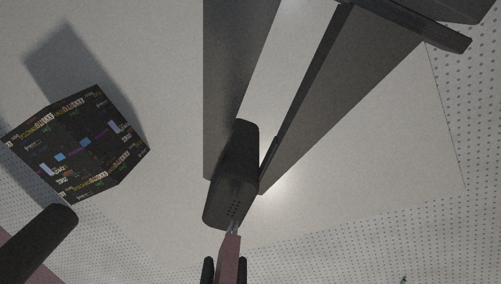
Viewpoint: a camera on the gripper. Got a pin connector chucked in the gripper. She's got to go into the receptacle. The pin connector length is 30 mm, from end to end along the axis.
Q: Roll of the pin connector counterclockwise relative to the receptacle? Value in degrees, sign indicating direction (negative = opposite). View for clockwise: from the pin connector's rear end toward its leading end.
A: +3.2
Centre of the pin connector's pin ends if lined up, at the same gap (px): (230, 229)
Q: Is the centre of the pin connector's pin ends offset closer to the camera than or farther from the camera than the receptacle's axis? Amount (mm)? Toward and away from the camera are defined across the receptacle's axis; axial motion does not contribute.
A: Closer, 1.5 mm
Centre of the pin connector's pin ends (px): (231, 227)
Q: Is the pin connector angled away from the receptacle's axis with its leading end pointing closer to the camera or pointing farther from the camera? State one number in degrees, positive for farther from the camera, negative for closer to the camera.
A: -3.0
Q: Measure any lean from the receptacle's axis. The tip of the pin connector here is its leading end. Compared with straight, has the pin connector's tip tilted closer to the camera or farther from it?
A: Closer to the camera.
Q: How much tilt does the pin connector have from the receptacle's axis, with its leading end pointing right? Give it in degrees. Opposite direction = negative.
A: +1.1
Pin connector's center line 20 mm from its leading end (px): (225, 273)
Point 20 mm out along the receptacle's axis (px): (229, 245)
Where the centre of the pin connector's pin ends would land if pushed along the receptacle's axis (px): (234, 206)
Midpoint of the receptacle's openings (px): (233, 208)
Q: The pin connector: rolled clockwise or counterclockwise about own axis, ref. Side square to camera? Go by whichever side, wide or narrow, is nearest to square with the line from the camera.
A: Clockwise
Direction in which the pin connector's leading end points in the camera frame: [0.06, -0.57, 0.82]
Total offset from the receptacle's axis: 1.5 mm
